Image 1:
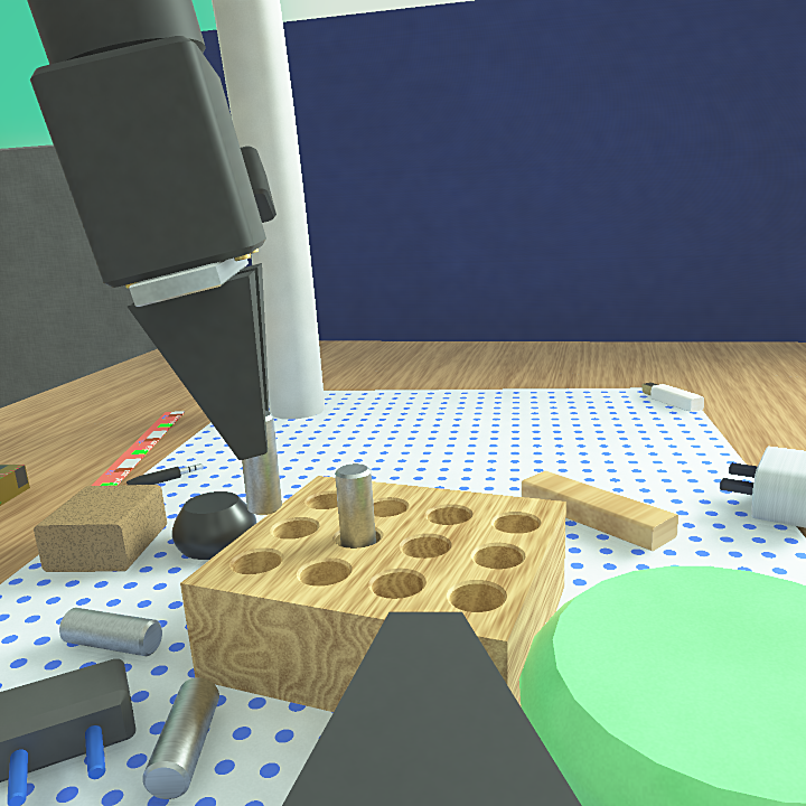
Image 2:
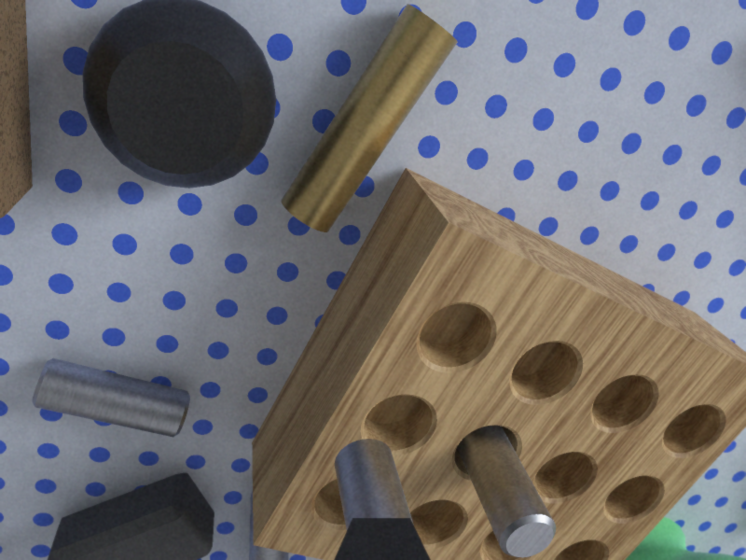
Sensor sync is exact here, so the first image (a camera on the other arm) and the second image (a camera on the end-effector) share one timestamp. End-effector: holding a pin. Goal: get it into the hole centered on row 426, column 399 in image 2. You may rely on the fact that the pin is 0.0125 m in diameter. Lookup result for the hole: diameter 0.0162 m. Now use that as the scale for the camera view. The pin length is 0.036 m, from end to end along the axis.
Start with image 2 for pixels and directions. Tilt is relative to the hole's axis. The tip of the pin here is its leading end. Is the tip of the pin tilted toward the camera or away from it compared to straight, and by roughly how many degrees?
Toward the camera, 2°
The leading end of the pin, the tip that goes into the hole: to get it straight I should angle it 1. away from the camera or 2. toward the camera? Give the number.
1
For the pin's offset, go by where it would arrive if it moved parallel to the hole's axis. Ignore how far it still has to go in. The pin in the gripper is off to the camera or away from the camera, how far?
To the camera, 2 mm.
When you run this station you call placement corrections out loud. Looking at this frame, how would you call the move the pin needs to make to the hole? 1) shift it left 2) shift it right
2
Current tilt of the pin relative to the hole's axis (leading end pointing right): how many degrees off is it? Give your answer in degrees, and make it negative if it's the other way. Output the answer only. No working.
0
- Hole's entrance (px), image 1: (295, 527)
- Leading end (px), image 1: (265, 508)
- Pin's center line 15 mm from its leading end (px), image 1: (260, 470)
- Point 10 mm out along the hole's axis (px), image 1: (292, 502)
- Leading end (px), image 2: (362, 457)
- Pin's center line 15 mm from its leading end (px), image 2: (376, 514)
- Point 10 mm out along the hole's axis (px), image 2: (409, 456)
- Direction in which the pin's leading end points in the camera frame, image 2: [-0.20, -0.48, 0.85]
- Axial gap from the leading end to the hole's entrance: 9 mm
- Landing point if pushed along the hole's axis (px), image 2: (356, 430)
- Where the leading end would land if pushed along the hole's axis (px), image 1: (267, 530)
